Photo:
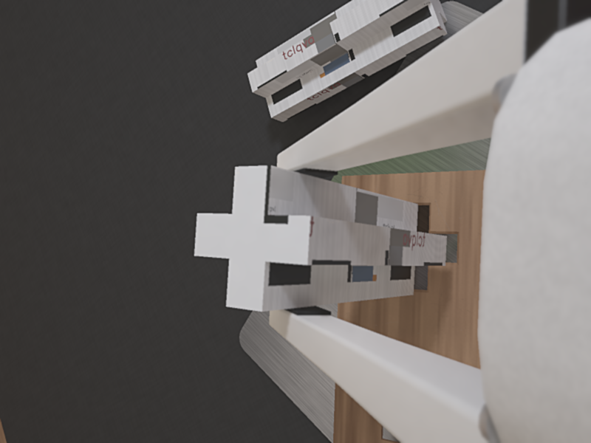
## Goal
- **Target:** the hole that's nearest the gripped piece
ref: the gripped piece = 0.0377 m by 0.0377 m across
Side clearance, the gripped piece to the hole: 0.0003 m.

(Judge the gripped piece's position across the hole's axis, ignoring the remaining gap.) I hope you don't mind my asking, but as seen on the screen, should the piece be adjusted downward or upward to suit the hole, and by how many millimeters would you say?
Upward, 0.9 mm

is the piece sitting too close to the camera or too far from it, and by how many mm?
too close to the camera, 2.1 mm
